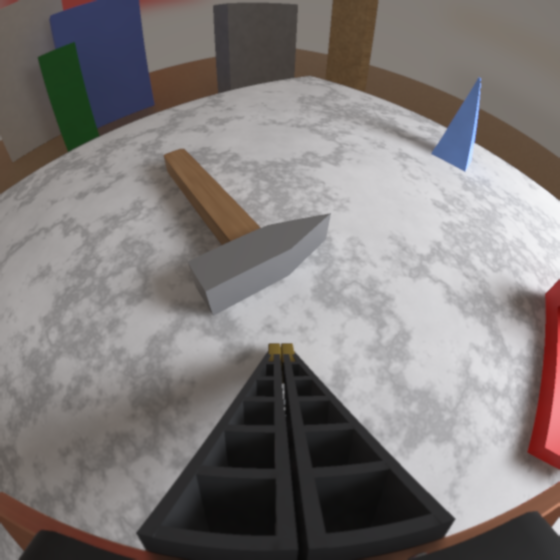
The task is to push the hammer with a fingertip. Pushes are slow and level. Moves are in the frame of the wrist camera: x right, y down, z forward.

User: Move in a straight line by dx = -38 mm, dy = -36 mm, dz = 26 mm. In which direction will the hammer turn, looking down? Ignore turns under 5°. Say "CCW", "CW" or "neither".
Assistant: CW

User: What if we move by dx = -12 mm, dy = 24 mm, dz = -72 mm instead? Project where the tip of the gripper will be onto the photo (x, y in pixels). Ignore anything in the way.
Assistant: [245, 472]

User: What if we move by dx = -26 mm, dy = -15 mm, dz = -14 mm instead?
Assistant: [227, 329]
